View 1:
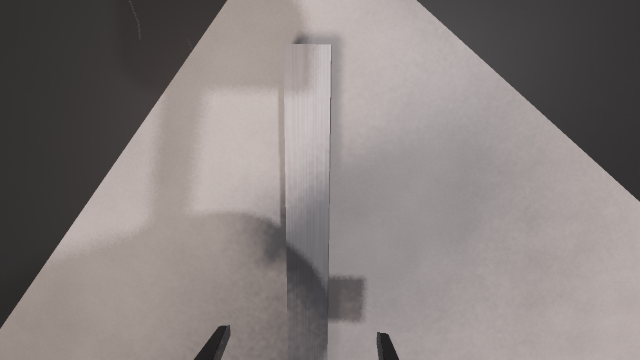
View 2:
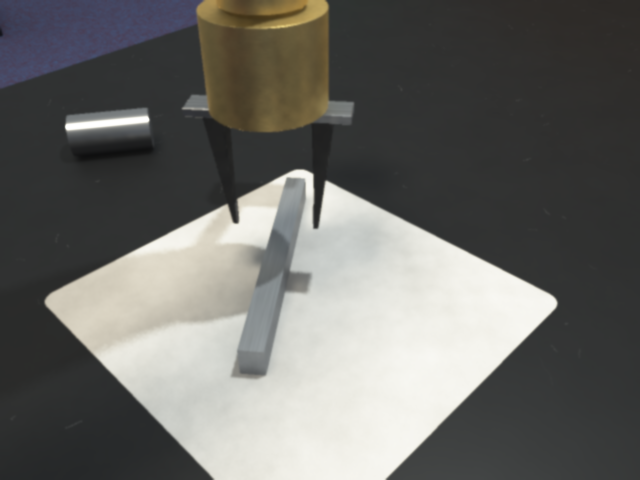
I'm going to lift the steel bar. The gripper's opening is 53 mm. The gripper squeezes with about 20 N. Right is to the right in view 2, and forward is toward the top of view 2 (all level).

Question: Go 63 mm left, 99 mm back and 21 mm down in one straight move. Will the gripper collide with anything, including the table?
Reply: No
